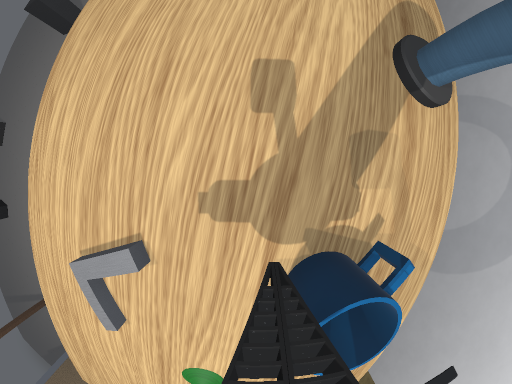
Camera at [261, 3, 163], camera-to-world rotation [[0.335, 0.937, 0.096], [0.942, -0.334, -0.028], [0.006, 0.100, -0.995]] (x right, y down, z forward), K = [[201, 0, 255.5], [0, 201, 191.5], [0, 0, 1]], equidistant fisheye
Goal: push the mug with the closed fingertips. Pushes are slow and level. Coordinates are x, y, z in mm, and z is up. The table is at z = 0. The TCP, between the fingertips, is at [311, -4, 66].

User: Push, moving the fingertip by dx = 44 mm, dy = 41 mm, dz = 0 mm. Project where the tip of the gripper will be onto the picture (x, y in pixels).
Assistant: [354, 299]

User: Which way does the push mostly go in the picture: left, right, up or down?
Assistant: right

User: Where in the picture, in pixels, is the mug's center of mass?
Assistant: [338, 302]

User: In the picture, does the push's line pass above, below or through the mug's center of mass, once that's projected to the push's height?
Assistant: Above it

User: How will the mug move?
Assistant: It slides, and turns clockwise by about 15° (seen from above).
